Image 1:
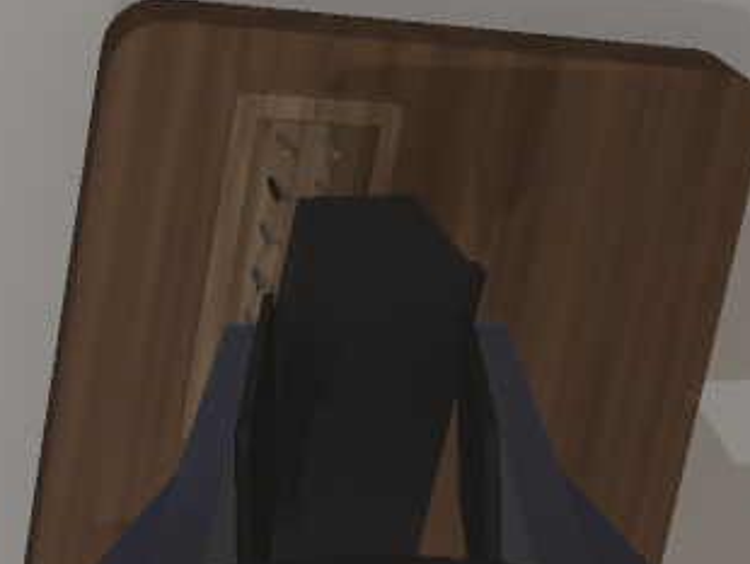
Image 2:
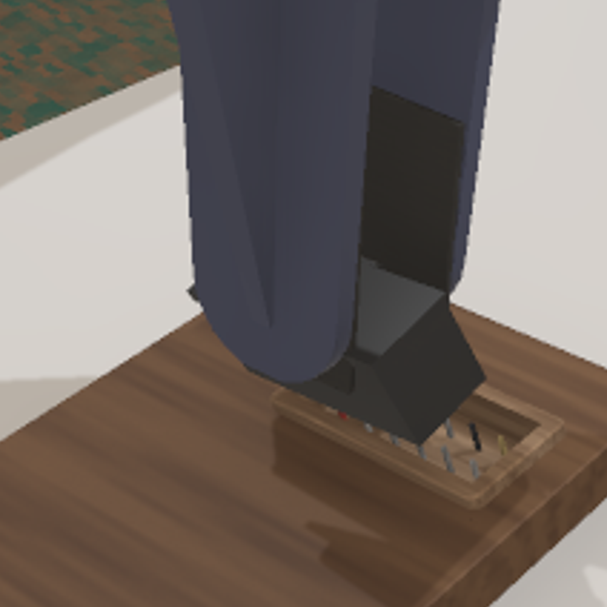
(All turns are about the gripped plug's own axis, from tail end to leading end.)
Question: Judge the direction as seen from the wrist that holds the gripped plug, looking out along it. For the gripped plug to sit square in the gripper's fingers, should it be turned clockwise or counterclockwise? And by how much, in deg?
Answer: 13.1 degrees counterclockwise

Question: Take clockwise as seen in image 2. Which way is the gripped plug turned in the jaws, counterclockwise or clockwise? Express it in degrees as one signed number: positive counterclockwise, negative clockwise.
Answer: -13.1

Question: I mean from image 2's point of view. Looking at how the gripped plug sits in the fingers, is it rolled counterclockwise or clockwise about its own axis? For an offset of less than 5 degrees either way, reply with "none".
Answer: Clockwise

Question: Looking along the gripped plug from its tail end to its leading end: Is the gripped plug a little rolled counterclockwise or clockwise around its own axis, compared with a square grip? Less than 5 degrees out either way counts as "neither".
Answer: Clockwise
